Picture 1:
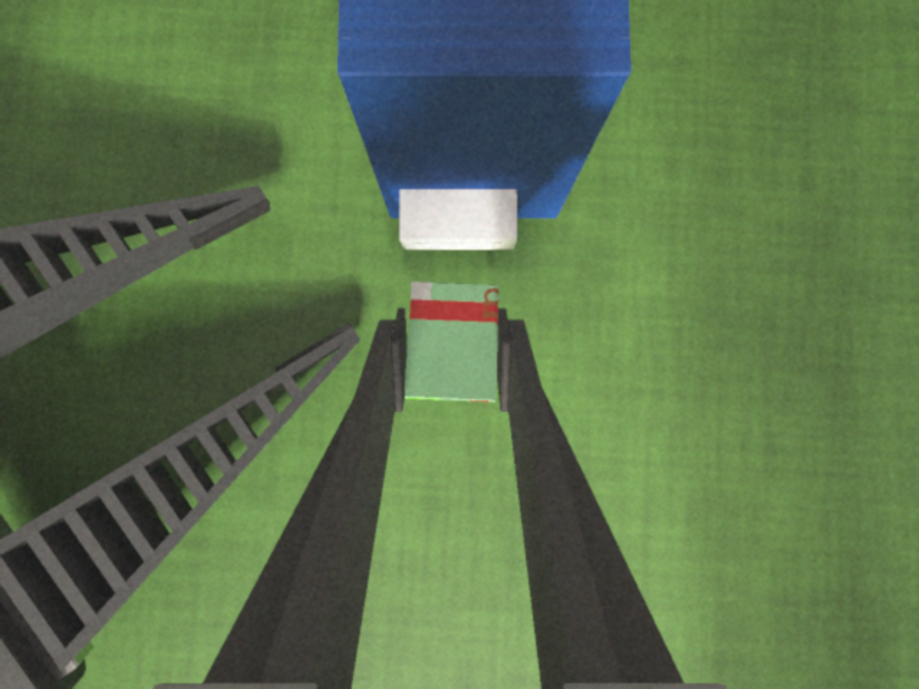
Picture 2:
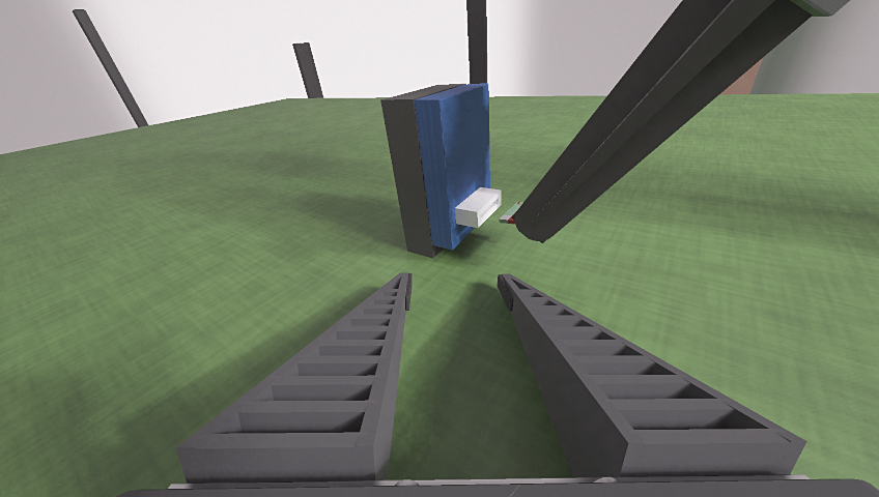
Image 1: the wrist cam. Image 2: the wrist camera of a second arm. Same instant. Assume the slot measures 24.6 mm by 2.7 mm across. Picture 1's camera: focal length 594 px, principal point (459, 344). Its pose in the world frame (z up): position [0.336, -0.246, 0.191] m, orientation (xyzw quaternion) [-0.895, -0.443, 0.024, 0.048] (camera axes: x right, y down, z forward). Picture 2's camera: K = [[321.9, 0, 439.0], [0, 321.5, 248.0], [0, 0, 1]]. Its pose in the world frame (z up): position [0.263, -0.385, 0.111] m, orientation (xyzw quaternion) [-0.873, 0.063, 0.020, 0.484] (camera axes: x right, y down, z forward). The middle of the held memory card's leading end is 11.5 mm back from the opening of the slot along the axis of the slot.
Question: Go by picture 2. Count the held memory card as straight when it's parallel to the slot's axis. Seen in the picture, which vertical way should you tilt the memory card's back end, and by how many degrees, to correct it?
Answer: Down, 5.1°
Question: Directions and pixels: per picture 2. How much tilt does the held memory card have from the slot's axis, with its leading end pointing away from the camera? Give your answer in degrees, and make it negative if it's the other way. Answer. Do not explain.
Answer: 5.5
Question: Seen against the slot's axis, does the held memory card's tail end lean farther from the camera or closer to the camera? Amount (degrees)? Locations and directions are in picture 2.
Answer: 5.5° closer
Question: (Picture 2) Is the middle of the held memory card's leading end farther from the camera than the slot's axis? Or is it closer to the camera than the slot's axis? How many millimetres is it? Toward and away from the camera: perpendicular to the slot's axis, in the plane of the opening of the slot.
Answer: 0.8 mm closer
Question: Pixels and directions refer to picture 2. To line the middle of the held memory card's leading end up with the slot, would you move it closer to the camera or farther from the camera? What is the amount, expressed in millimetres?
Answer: 0.8 mm farther
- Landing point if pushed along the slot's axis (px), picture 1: (455, 243)
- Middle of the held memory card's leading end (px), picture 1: (455, 284)
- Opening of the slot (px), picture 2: (490, 208)
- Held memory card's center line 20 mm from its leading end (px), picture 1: (452, 355)
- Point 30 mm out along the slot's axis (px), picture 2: (542, 216)
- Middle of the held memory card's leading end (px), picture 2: (508, 211)
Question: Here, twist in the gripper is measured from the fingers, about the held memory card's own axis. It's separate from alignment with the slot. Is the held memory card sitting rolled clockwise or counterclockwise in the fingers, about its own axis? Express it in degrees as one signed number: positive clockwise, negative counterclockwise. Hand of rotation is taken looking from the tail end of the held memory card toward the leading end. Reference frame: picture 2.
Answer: 0.2
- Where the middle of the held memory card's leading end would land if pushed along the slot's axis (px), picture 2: (489, 208)
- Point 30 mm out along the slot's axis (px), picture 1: (458, 351)
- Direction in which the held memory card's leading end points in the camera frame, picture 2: [-0.80, -0.13, 0.58]
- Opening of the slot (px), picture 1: (458, 243)
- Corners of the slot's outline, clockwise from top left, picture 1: (413, 242), (502, 242), (502, 245), (414, 245)
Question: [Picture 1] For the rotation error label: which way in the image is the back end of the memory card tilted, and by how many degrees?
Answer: Left, 2.5°
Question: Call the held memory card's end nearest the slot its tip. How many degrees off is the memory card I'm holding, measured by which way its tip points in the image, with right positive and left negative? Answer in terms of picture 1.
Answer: 2.5°
